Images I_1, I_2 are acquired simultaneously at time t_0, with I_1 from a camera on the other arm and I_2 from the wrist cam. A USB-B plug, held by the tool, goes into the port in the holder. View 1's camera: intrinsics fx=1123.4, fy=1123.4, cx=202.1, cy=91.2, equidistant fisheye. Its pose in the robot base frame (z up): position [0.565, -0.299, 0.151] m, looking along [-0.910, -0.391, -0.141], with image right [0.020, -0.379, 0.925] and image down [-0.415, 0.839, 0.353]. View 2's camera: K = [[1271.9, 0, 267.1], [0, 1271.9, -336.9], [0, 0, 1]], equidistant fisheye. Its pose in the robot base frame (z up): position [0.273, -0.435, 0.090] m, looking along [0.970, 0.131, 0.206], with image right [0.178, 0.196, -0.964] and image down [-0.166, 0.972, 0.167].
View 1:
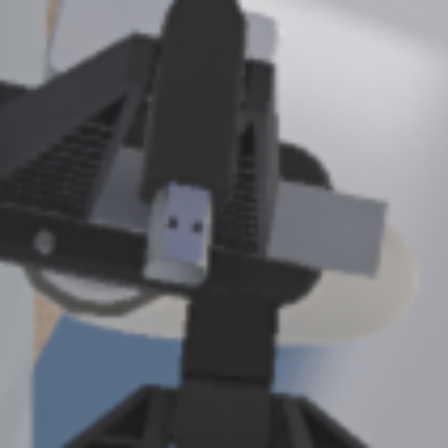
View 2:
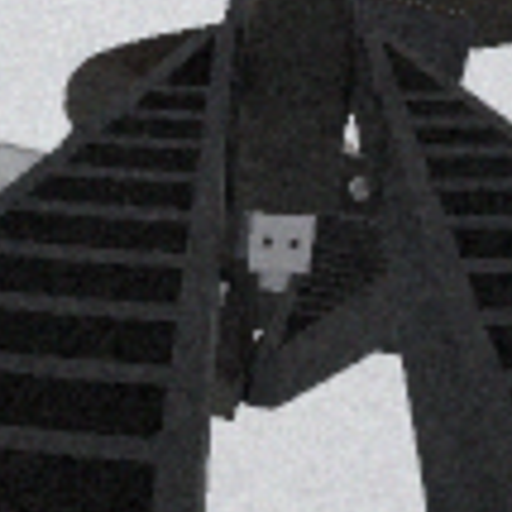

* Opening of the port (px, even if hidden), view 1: [235, 304]
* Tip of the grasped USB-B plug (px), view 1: [175, 272]
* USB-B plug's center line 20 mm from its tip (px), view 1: [189, 149]
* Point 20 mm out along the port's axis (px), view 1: [247, 183]
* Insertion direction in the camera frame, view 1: [-0.11, 0.83, -0.55]
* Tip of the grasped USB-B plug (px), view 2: [278, 253]
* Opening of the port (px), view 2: [203, 280]
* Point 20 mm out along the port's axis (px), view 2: [207, 172]
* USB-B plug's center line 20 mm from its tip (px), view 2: [289, 145]
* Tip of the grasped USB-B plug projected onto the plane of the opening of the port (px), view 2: [277, 258]
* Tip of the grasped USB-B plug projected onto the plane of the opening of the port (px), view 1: [175, 279]
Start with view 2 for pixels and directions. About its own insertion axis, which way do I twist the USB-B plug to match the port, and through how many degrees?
Clockwise, through 14 degrees.
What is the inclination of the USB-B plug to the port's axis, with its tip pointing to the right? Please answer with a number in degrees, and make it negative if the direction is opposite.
-1
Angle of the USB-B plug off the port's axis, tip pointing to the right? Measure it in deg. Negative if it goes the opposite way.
-1
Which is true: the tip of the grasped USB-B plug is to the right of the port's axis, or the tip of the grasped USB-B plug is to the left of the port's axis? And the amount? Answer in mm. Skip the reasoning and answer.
9.8 mm right
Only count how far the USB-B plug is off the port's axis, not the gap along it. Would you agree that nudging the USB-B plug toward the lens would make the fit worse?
No
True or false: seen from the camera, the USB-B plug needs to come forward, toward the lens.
True
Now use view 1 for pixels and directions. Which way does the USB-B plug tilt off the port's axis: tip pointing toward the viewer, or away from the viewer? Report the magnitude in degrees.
0°
